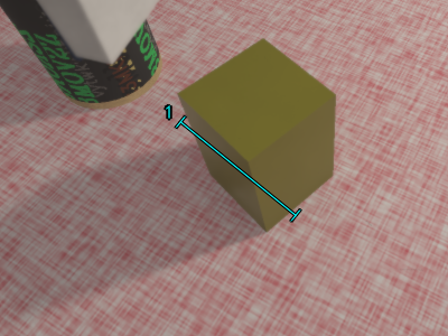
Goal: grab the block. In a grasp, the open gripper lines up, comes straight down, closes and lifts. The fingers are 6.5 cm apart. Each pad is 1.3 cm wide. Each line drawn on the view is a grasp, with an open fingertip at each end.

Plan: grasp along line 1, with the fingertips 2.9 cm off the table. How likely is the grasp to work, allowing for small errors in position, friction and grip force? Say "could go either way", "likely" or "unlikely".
likely
